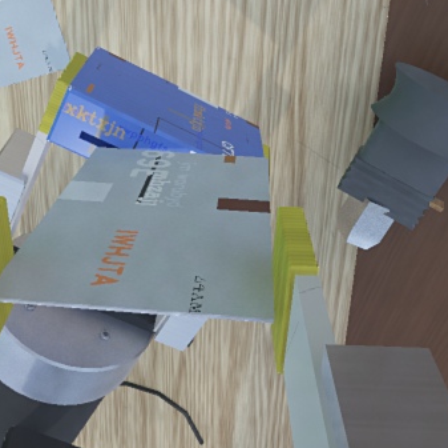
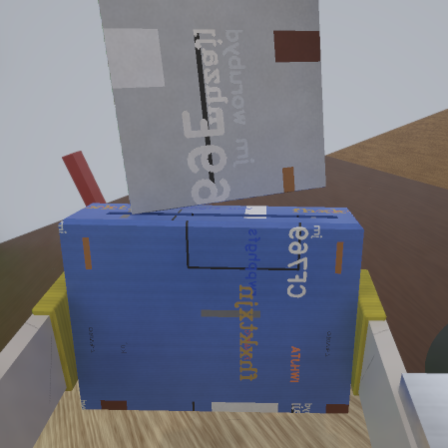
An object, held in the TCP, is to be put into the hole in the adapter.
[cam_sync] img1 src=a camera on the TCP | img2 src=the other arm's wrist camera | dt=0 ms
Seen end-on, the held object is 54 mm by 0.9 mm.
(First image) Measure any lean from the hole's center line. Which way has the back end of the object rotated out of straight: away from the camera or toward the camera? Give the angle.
Toward the camera, 4°
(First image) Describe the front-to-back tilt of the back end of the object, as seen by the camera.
Leaning toward the camera
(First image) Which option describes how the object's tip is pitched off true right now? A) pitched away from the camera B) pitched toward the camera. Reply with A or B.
A
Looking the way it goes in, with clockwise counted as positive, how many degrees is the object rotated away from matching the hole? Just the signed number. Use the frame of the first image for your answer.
-25
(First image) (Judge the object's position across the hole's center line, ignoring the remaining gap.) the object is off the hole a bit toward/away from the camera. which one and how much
toward, 8.4 mm
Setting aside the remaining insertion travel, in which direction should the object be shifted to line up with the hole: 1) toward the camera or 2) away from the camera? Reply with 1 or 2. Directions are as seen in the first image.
2
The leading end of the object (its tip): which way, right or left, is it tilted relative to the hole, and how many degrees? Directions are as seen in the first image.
Right, 4°
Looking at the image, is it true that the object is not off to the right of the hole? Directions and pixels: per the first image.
No
